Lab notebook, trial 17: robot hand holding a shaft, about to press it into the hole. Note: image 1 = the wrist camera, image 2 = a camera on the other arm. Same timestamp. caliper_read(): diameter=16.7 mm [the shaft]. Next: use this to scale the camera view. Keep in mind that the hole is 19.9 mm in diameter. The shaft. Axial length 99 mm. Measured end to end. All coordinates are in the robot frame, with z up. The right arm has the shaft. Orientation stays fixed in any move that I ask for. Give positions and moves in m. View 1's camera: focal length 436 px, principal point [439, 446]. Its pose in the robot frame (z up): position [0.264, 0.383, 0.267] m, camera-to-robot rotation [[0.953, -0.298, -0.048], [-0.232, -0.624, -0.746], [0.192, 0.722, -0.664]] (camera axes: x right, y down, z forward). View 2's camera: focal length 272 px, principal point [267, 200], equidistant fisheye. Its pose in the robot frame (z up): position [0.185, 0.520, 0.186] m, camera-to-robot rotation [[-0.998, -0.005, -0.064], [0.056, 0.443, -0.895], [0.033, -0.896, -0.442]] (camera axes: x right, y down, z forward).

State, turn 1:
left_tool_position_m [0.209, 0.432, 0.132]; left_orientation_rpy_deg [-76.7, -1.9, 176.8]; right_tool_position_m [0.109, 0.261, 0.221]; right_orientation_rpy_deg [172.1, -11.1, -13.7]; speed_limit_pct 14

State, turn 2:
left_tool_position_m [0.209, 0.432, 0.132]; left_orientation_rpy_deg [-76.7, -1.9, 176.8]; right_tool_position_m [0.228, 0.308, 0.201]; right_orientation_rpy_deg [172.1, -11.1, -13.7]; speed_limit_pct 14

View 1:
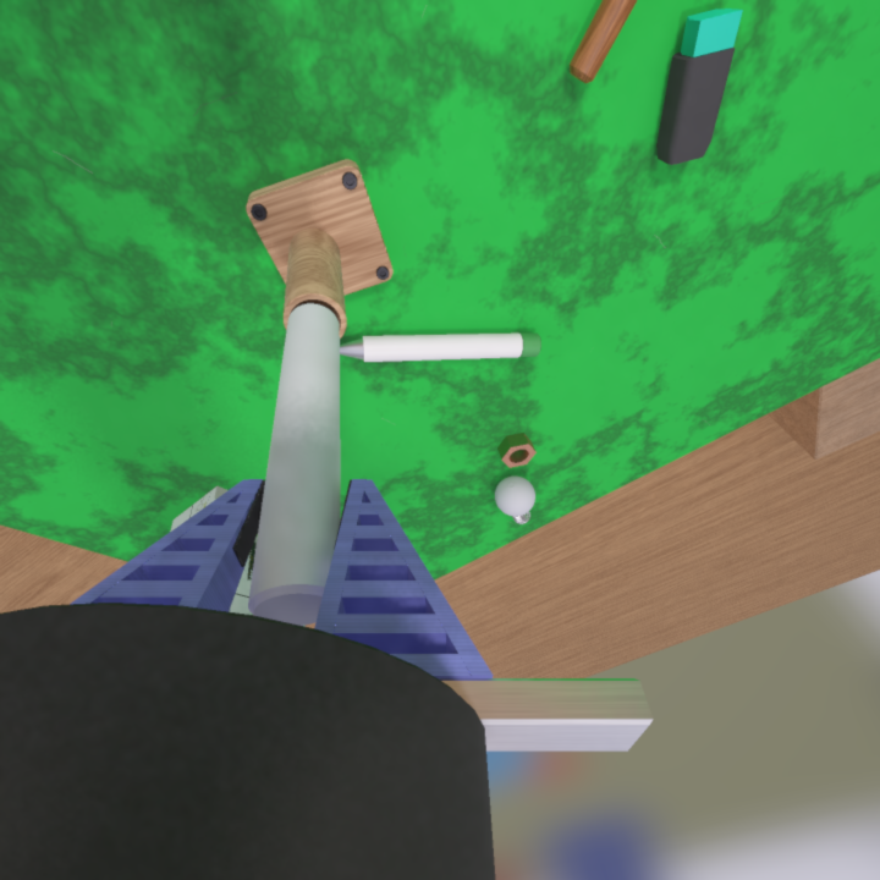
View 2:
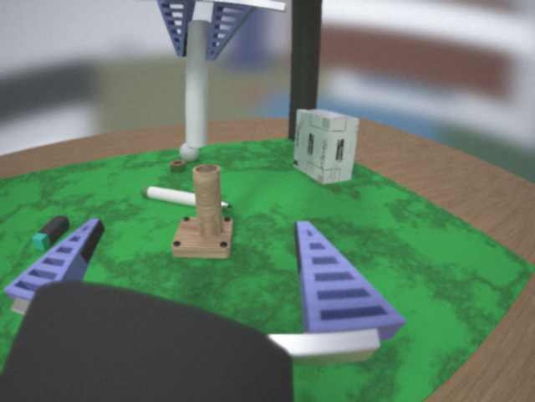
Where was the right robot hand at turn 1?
[0.109, 0.261, 0.221]

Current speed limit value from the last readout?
14%
